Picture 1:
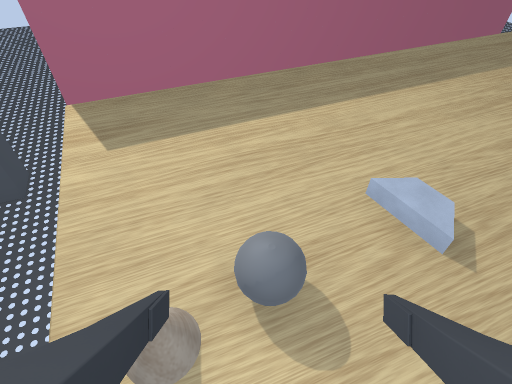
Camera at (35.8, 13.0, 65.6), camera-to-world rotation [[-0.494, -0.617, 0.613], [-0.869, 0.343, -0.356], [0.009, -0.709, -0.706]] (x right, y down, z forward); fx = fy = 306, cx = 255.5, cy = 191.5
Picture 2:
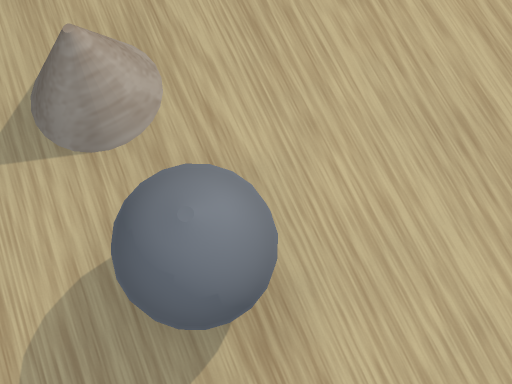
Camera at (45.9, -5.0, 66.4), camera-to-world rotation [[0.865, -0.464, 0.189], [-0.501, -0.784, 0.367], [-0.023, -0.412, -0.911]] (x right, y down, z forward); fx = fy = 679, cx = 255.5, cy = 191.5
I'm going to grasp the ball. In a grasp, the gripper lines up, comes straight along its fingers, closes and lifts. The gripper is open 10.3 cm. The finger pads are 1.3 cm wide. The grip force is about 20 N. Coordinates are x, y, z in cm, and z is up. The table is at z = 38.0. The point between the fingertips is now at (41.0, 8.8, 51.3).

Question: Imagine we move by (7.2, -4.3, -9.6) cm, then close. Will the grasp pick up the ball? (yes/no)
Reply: yes

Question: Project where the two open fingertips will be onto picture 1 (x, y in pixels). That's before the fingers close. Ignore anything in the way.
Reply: (210, 262) and (325, 264)

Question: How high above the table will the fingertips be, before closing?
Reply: 3.7 cm
